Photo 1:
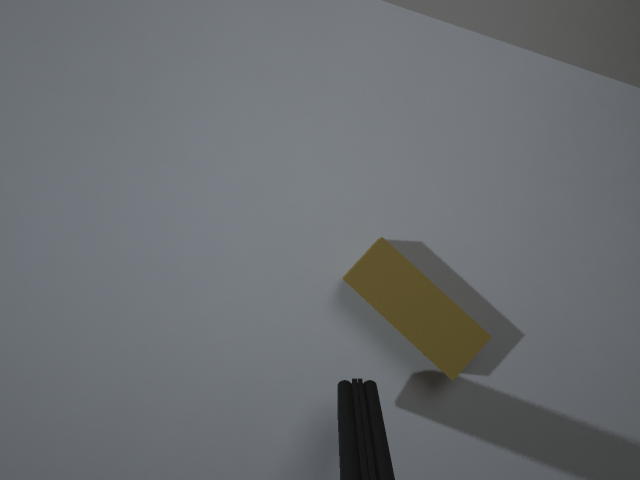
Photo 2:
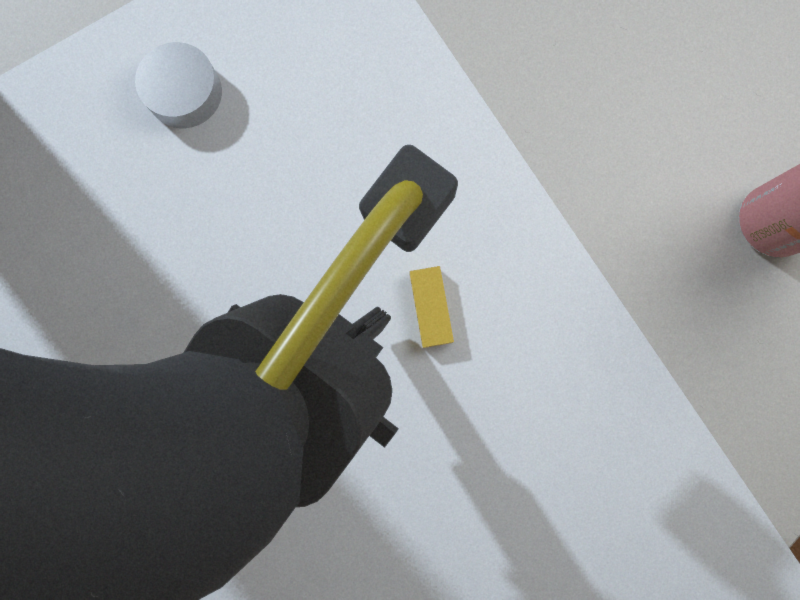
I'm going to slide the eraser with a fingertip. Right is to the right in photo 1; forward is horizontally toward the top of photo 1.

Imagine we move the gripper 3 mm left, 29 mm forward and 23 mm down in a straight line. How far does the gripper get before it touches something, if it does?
About 23 mm
